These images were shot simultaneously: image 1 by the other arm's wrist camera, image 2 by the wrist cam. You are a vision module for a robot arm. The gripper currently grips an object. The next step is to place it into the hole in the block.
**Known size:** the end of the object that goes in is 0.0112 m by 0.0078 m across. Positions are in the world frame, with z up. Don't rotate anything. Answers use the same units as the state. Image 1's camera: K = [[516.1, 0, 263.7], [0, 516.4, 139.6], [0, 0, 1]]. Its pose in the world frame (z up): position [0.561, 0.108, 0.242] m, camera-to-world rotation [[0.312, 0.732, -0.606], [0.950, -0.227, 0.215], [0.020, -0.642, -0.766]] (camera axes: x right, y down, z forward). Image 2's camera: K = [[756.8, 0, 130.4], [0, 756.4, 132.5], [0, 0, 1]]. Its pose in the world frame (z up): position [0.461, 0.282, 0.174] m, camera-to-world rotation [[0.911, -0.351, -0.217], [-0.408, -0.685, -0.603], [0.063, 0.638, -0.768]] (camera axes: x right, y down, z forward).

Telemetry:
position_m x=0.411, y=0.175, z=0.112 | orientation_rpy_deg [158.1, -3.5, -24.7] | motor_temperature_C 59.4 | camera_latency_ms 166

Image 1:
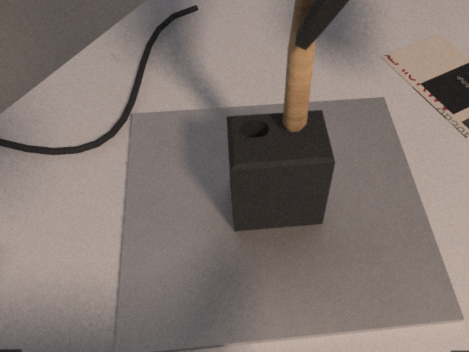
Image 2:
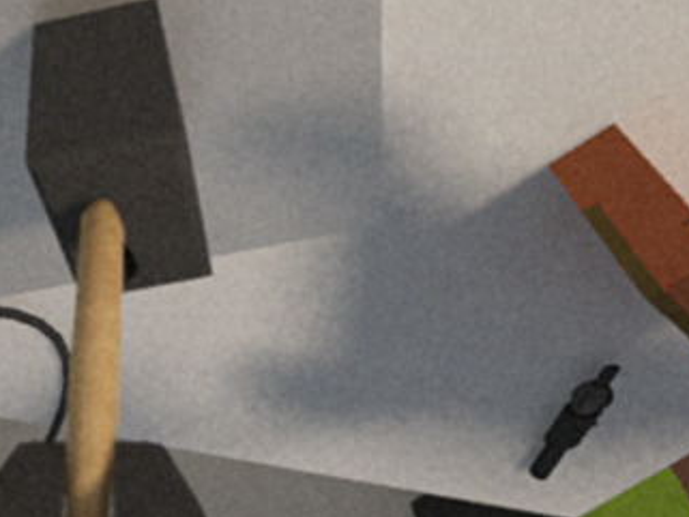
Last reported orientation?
[158.1, -3.5, -24.7]

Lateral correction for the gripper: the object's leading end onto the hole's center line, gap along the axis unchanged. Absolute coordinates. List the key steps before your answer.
Now at x=0.411, y=0.175, z=0.112
Move by x=-0.006, y=-0.018, z=0.000
x: 0.411 - 0.006 = 0.405
y: 0.175 - 0.018 = 0.157
z: 0.112 + 0.000 = 0.112
So: x=0.405, y=0.157, z=0.112

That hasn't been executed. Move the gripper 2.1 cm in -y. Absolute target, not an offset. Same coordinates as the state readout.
x=0.411, y=0.154, z=0.112
